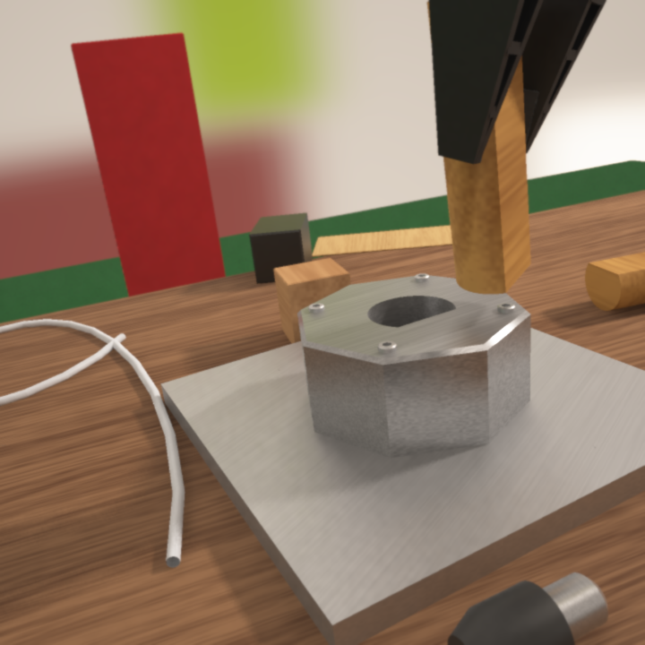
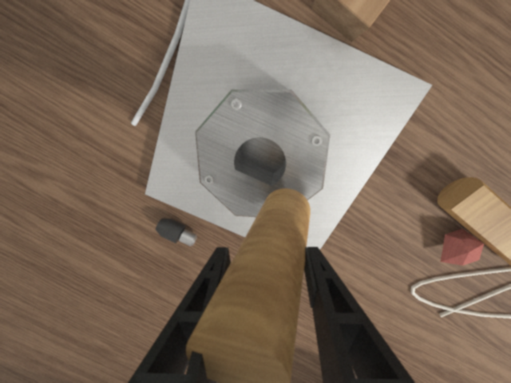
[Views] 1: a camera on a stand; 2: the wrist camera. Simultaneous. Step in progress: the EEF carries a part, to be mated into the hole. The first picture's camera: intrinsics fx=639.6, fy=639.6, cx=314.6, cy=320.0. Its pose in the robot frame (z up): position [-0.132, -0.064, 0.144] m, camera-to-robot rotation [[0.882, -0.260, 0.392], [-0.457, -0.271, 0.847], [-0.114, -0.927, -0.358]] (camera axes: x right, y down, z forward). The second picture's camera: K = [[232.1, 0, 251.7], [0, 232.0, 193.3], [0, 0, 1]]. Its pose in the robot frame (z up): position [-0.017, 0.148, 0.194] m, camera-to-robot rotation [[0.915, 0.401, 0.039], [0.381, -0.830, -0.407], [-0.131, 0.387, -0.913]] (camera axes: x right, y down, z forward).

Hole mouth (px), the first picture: [411, 310]
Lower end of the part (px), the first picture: [496, 275]
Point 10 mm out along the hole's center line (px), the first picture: [409, 283]
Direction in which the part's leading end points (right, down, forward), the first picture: [0.20, 0.86, 0.46]
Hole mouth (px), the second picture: [259, 163]
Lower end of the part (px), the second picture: [286, 210]
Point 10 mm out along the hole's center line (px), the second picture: [257, 168]
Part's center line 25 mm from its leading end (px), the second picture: [279, 233]
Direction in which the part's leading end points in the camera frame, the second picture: [0.28, -0.39, 0.88]
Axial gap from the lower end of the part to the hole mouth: 10.1 mm
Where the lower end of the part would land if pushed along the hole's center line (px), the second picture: [286, 202]
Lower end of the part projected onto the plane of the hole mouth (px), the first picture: [497, 303]

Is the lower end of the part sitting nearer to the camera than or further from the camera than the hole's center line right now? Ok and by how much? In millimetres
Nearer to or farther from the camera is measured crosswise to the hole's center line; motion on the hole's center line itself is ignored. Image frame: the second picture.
22.0 mm further

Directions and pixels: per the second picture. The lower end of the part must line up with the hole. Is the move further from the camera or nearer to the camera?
Nearer

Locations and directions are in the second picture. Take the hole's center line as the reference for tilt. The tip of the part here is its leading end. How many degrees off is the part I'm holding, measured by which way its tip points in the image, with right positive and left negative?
8°

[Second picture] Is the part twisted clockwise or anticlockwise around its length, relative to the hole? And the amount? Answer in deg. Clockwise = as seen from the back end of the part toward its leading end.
25° anticlockwise

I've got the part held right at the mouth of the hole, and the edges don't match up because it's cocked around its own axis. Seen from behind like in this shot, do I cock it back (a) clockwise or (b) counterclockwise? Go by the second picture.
a

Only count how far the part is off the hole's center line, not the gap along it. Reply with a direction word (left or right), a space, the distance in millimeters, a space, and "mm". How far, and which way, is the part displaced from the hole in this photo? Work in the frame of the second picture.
right 18.8 mm

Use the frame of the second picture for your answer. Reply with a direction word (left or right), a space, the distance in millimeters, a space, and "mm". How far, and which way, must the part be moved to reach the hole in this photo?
left 18.8 mm

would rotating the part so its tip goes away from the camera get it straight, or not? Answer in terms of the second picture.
yes

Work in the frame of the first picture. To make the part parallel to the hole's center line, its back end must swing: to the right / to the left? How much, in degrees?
3° right

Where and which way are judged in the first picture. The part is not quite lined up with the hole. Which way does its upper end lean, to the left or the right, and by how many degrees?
To the left, 3°
